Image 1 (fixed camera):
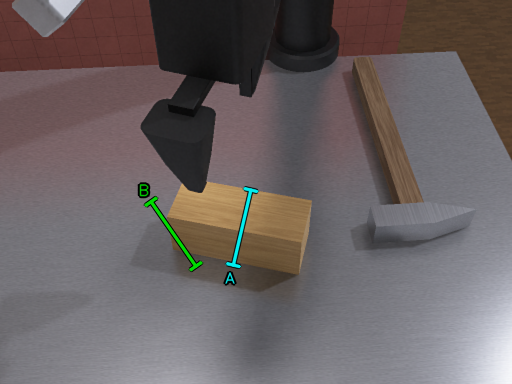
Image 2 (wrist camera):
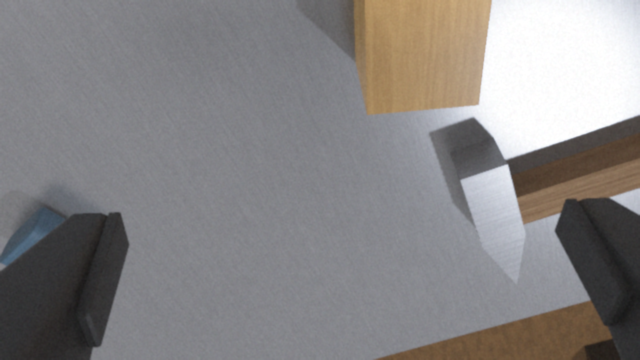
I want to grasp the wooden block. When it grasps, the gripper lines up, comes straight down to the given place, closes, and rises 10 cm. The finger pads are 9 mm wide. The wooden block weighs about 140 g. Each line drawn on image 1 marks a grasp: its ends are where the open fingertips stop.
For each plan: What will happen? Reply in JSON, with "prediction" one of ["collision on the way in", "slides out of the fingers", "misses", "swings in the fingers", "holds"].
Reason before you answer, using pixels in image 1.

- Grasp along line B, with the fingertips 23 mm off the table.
Open fingertips: (151, 201) and (195, 266)
Way in: clear.
The fingers overlap it by 22 mm from their tips.
They meet a corner or a slope.
That's too steep for friction to hold.
Answer: {"prediction": "slides out of the fingers"}
